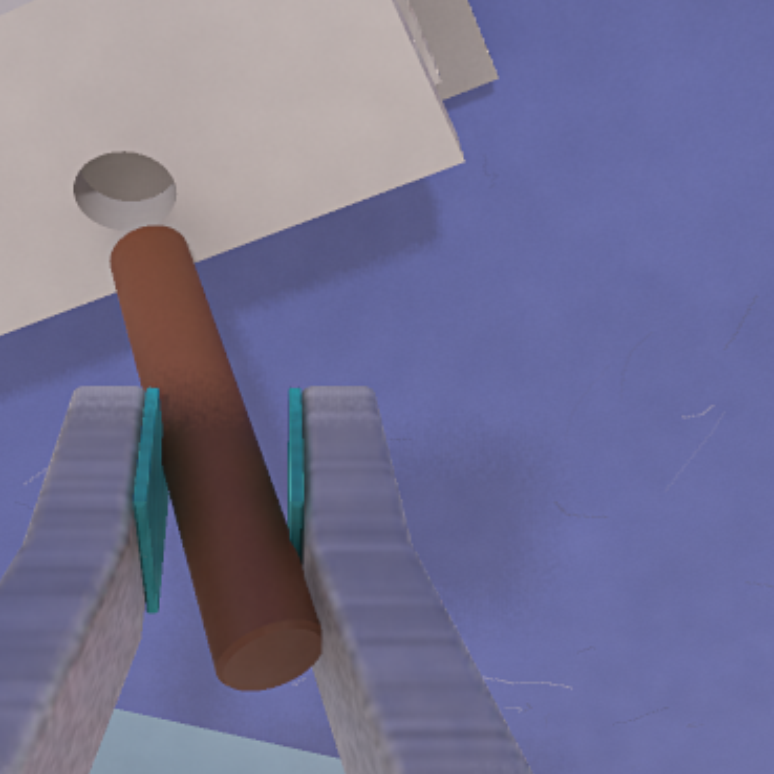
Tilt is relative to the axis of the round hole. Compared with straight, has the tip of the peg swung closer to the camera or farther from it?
farther
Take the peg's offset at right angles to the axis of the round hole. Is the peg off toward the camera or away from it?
away
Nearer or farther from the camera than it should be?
farther
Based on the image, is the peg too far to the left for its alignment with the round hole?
No
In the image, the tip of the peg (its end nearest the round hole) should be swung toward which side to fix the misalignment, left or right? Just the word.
right
